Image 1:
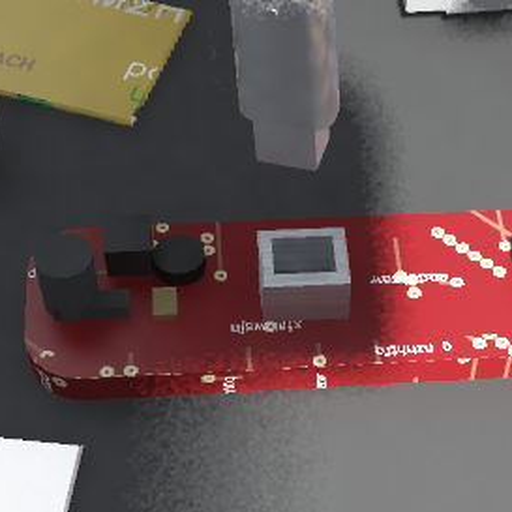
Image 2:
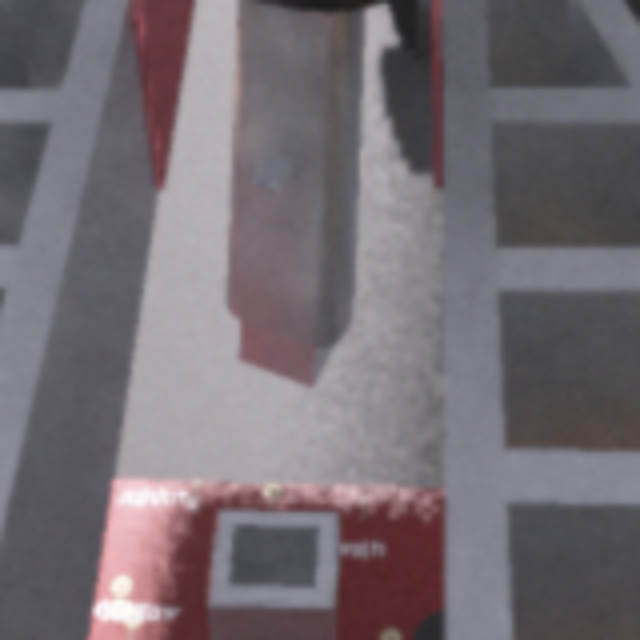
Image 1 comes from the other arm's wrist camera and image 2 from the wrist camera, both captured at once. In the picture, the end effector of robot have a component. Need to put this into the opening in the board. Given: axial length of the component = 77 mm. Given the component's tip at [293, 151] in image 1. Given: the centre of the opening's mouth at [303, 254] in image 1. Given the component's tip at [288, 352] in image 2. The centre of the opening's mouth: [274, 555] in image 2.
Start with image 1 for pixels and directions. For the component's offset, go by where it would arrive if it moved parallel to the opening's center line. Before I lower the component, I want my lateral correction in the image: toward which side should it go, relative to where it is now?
The right.
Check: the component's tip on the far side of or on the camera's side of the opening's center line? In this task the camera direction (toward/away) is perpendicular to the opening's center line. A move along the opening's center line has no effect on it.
camera's side
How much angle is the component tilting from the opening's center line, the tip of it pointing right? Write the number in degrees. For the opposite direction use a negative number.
+4
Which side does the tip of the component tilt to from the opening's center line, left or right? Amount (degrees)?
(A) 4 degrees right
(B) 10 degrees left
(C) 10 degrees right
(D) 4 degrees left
A
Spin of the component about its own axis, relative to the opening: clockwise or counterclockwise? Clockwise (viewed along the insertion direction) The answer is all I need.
clockwise
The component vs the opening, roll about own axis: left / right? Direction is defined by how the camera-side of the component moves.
left
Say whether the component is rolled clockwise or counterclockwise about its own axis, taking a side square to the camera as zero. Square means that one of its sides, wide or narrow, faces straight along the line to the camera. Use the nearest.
clockwise
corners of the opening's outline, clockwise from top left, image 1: [271, 238], [332, 235], [336, 271], [274, 274]
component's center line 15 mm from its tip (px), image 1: [284, 41]
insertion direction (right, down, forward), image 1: [-0.05, 0.53, 0.84]
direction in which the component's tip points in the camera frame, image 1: [0.02, 0.55, 0.83]
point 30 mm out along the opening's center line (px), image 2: [259, 344]
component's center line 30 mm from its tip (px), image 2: [297, 110]
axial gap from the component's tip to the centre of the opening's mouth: 22.9 mm
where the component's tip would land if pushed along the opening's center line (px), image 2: [296, 509]
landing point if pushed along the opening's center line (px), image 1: [292, 283]
